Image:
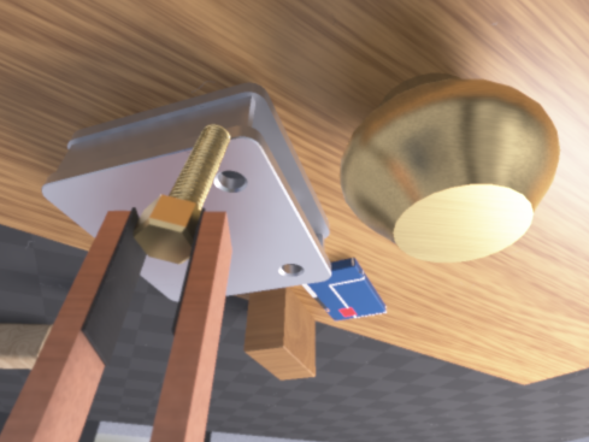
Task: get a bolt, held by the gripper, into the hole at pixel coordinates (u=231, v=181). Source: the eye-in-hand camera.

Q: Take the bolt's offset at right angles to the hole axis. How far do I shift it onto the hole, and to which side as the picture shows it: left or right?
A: 6.8 mm to the right
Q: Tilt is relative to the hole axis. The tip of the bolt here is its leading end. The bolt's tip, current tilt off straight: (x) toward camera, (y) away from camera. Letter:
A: y
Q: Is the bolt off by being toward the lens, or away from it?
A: Toward the lens, 21.7 mm.
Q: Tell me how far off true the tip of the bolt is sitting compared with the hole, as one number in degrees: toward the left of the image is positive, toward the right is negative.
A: -7°
